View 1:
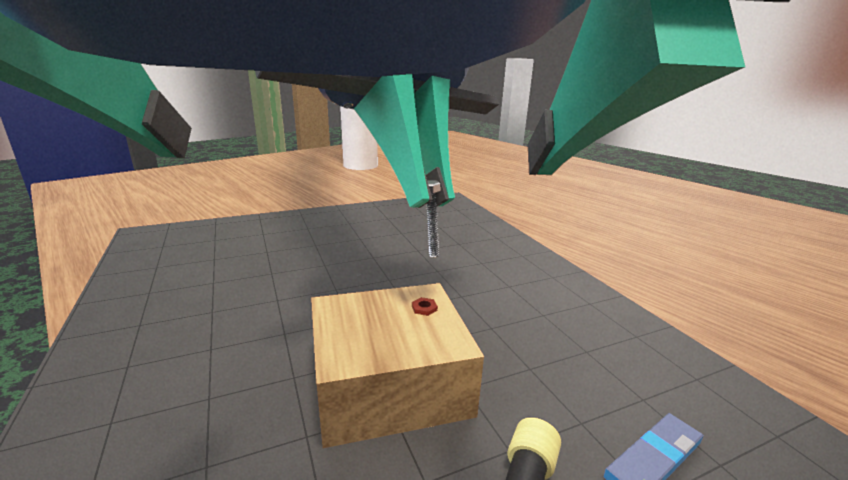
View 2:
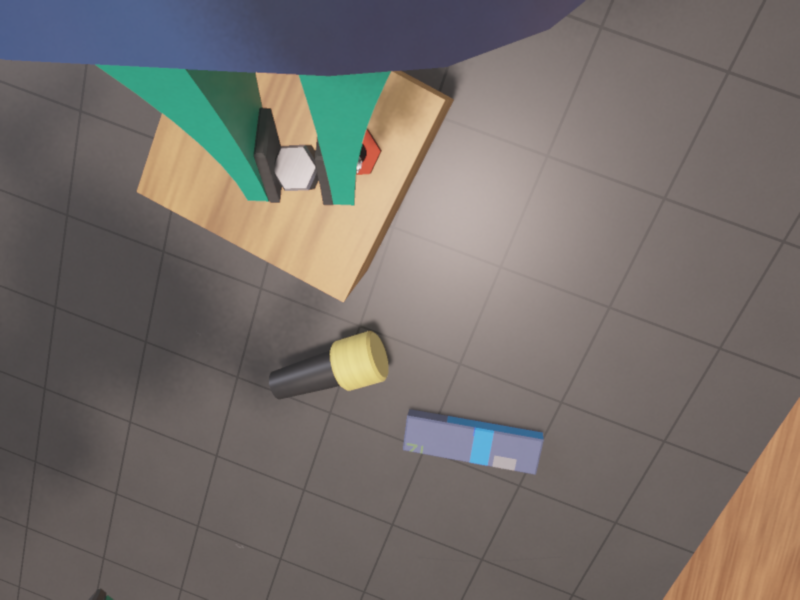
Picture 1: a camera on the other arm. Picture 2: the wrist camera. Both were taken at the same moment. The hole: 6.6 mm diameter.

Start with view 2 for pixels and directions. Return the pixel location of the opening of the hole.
(355, 152)
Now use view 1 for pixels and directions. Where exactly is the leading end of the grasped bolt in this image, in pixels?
(434, 255)
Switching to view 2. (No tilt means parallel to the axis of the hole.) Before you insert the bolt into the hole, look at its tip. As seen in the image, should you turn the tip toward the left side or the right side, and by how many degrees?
The left side, 3 degrees
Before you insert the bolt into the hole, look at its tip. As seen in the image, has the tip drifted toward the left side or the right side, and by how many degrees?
The right side, 3 degrees
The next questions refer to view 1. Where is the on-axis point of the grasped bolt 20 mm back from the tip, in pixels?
(432, 217)
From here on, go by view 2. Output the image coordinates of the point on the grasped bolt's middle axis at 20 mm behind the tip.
(324, 165)
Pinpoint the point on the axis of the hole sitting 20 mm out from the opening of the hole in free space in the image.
(337, 159)
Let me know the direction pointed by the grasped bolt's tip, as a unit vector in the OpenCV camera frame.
[0.21, -0.25, 0.95]
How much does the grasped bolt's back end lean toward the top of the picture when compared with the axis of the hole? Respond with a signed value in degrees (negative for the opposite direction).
4
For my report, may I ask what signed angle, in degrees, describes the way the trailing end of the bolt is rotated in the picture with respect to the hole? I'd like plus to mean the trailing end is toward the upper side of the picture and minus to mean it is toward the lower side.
+4°
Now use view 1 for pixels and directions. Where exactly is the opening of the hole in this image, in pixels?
(424, 304)
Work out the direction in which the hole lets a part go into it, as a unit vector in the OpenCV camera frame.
[-0.03, 0.91, 0.41]
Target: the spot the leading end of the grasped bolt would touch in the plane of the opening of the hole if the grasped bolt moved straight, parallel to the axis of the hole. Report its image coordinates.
(432, 300)
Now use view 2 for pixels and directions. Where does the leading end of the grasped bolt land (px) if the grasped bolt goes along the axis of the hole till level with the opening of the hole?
(373, 153)
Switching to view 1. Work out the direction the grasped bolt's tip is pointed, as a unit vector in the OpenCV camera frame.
[0.06, 0.92, 0.38]
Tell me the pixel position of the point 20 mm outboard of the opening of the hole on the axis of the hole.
(425, 269)
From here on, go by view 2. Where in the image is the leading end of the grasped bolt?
(351, 163)
